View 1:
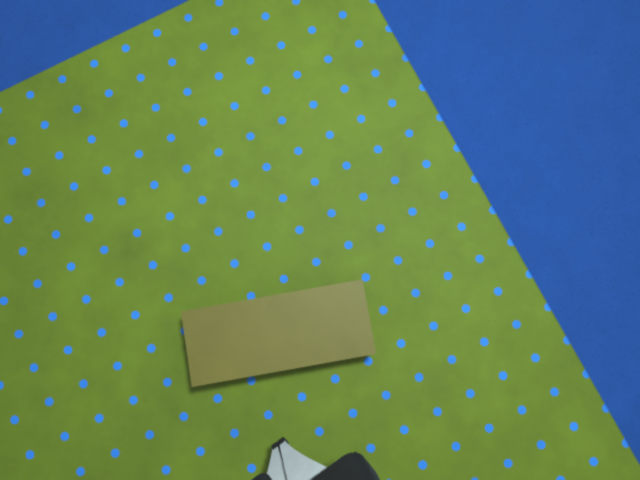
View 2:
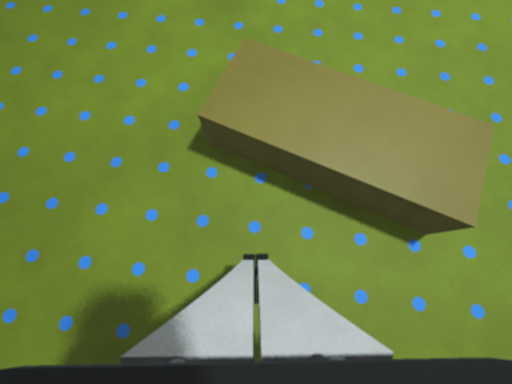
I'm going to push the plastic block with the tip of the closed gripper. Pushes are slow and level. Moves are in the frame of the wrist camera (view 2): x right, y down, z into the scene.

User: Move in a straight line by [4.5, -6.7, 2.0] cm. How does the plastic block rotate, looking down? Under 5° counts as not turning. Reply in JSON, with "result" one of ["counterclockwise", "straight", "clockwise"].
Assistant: {"result": "straight"}

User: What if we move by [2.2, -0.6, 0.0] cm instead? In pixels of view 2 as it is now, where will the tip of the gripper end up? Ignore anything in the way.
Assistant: [298, 248]

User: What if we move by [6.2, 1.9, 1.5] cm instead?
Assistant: [362, 286]

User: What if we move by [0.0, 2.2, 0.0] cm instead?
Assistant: [255, 302]

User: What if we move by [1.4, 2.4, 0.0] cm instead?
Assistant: [282, 307]

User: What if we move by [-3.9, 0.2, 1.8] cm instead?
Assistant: [190, 254]
